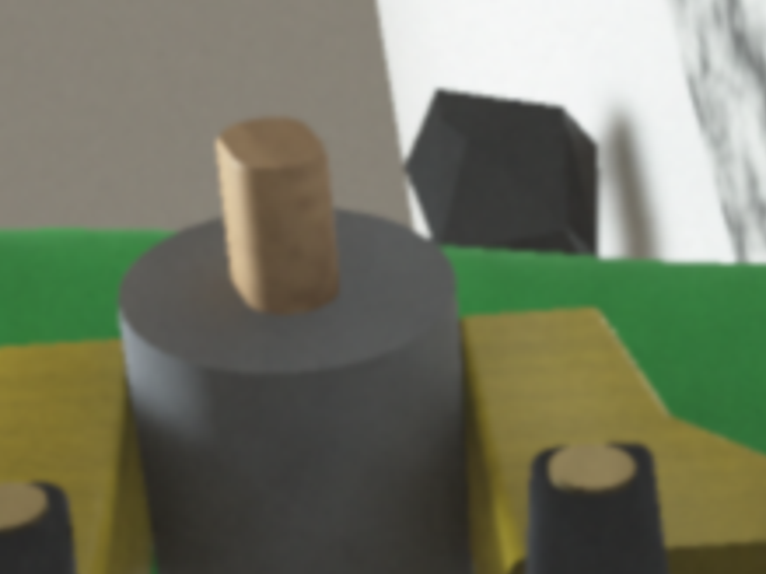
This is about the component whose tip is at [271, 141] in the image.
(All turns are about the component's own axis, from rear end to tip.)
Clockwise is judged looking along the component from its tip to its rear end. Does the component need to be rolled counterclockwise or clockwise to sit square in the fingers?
Clockwise
